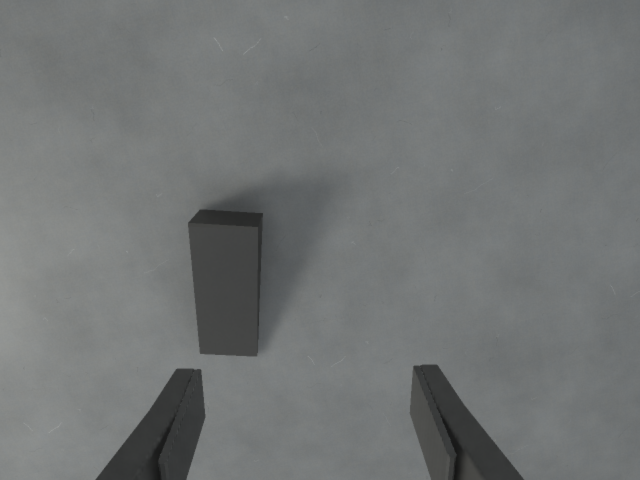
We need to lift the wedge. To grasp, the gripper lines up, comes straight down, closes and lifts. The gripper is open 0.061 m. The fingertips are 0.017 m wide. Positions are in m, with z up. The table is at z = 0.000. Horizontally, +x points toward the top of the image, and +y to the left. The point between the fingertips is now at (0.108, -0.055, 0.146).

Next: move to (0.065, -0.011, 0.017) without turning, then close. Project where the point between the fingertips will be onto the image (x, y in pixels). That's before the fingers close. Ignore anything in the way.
(232, 319)

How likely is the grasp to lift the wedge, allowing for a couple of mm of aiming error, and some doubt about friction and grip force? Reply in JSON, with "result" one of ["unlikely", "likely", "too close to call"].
{"result": "unlikely"}

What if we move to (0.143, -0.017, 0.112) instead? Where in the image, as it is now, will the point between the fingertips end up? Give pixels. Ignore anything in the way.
(196, 242)
